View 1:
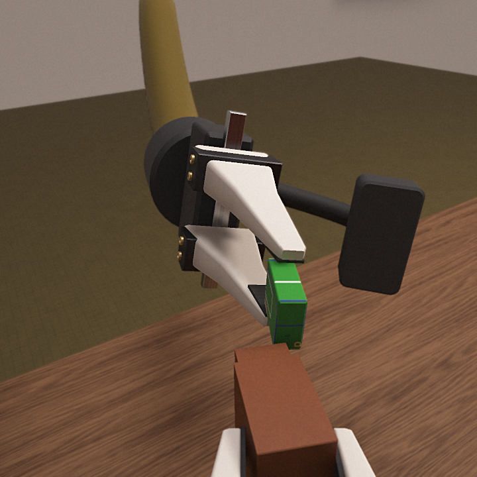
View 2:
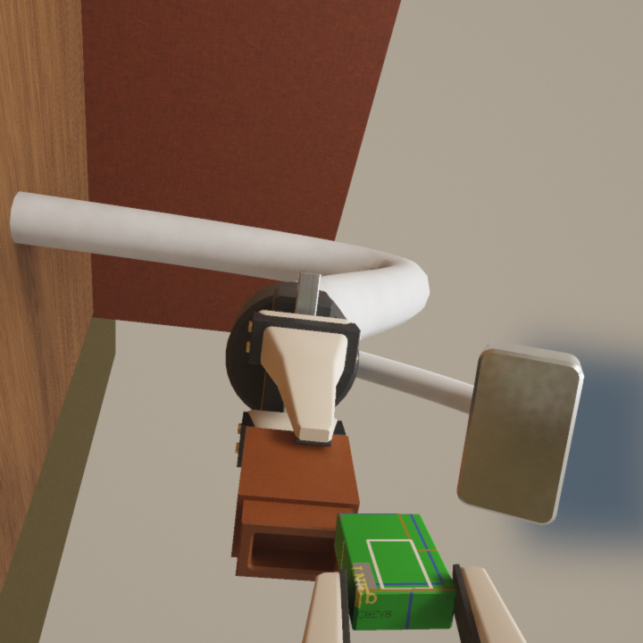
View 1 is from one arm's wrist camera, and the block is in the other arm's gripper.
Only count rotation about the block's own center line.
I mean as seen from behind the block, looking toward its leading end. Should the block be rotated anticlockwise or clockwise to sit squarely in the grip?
anticlockwise
